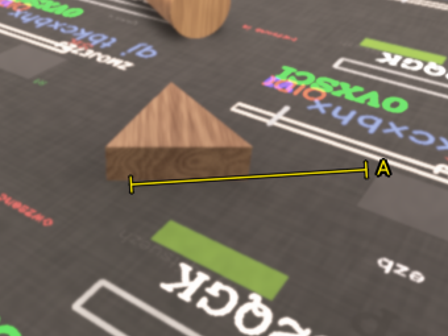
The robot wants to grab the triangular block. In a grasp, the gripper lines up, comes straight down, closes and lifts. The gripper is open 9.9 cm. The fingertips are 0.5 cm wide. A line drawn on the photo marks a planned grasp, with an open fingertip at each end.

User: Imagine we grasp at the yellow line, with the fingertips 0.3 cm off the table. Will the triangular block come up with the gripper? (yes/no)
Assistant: no
